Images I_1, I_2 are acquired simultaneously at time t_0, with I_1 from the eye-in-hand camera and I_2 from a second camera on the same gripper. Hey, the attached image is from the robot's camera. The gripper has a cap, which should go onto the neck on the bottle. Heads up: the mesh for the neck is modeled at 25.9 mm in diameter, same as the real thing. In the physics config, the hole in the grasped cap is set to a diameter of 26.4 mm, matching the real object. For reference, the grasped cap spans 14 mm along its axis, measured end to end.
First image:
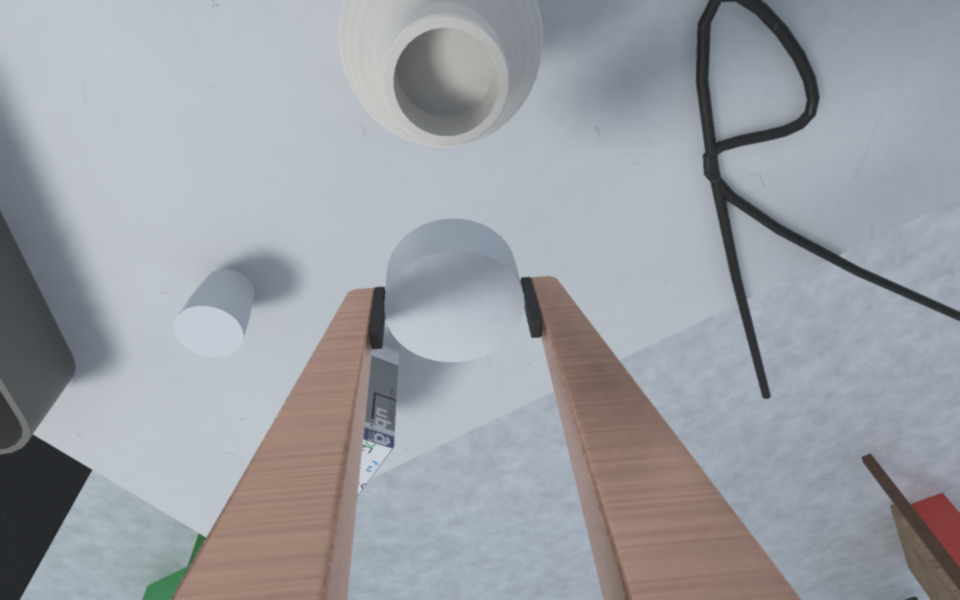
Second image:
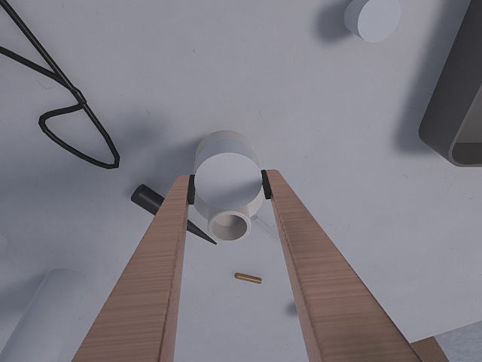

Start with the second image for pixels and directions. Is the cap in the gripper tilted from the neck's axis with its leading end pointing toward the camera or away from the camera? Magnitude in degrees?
1 degree away
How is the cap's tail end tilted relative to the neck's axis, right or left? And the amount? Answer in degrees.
0 degrees
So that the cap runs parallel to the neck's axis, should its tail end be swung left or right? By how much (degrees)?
0 degrees
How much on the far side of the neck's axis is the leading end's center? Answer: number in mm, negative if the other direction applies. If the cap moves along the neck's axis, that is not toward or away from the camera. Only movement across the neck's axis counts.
-44.0
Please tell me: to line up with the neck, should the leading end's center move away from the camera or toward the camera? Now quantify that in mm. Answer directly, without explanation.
44.0 mm away
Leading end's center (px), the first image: (452, 275)
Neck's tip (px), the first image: (446, 84)
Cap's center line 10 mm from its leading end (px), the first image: (454, 299)
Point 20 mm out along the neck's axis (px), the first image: (450, 117)
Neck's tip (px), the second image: (229, 228)
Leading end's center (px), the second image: (227, 167)
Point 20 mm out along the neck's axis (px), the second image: (230, 254)
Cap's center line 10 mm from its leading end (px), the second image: (228, 178)
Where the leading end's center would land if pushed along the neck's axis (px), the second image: (227, 164)
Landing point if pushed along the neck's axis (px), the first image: (451, 269)
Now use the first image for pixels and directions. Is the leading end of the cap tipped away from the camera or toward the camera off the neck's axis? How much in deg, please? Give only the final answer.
1 degree toward
